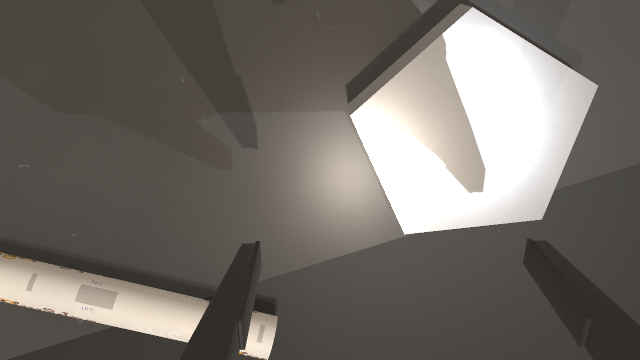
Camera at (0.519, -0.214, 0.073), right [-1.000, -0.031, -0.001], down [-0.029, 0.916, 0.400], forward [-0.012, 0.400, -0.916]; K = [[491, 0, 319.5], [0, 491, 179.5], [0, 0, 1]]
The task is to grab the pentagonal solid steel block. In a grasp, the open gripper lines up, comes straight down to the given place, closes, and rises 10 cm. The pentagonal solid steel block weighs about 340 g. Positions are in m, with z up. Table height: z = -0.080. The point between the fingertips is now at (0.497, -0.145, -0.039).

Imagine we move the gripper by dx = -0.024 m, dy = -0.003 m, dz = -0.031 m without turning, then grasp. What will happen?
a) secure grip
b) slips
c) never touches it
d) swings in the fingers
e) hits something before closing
a

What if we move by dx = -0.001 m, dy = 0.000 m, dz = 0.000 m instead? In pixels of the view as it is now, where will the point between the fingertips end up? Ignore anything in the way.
(395, 252)

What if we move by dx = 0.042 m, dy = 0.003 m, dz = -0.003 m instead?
(237, 252)

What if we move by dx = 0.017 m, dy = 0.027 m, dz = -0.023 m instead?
(323, 284)

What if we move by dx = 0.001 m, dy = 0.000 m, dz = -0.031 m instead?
(376, 200)

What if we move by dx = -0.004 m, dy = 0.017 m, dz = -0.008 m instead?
(396, 287)
